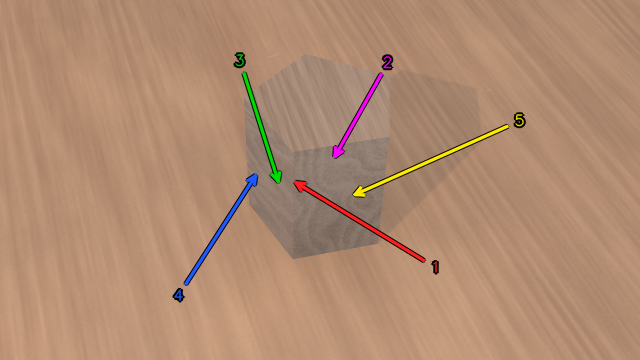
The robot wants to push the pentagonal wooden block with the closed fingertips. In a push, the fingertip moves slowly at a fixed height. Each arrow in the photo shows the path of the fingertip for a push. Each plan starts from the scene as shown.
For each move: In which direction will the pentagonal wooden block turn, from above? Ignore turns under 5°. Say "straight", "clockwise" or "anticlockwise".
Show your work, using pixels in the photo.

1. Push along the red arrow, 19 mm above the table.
Center of mass: (322, 158)
Path: (423, 260) to (296, 182)
Looking along the push, its line passes 11 mm left of the center of mass.
Pushing on the left turns it clockwise.
Answer: clockwise

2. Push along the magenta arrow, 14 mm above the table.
Center of mass: (322, 158)
Path: (381, 74) to (335, 156)
Looking along the push, its line passes 1 mm left of the center of mass.
That leaves almost no lever to turn it.
Answer: straight
